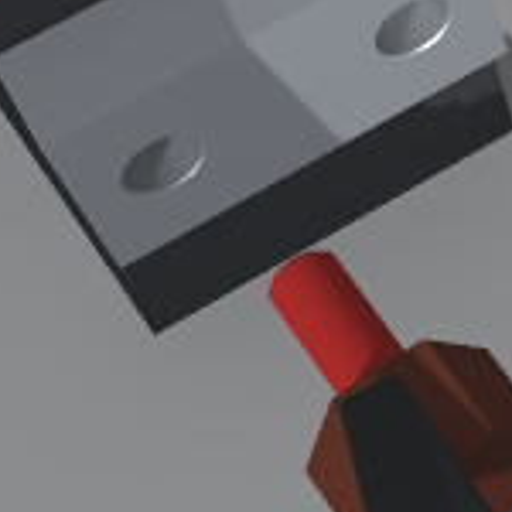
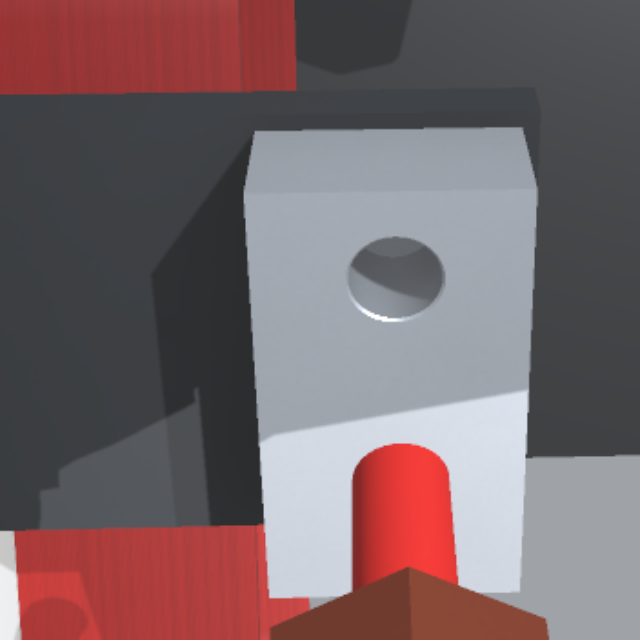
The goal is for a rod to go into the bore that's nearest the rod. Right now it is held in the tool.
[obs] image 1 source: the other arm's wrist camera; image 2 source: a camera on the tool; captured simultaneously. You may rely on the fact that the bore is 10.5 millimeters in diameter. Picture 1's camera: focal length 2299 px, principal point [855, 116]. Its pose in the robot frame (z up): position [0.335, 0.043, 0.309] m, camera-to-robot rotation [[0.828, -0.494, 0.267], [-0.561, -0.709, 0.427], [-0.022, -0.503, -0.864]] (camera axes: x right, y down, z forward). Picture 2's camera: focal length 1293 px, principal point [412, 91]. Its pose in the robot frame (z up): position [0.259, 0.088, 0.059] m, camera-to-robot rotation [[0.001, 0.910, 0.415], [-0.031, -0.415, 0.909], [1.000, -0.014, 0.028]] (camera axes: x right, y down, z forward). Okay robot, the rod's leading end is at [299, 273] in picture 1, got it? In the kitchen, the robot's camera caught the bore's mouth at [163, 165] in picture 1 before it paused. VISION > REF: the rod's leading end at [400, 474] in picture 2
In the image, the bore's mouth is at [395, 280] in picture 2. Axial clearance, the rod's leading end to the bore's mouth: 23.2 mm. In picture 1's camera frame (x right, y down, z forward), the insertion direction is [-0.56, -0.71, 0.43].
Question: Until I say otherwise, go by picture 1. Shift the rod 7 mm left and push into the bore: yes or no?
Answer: No. Tilt the rod's back end 3° left, pivoting on its tip. Then make that move, and guide it straight in.
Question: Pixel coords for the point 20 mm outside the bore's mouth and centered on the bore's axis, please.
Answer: [235, 284]
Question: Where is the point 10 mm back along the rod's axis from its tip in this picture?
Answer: [342, 333]
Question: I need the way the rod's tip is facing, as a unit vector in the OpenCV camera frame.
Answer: [-0.61, -0.68, 0.42]
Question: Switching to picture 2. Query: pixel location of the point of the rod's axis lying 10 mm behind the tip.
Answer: [403, 556]
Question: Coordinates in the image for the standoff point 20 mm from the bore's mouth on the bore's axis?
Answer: [399, 393]
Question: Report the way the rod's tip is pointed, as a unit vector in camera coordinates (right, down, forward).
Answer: [-0.04, -0.47, 0.88]
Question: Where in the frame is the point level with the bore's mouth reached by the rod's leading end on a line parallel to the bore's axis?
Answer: [395, 333]
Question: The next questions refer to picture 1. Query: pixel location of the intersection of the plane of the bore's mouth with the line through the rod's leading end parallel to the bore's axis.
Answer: [215, 137]
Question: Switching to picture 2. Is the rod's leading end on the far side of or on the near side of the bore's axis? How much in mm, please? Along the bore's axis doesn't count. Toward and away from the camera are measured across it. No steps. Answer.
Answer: Far side, 7 mm
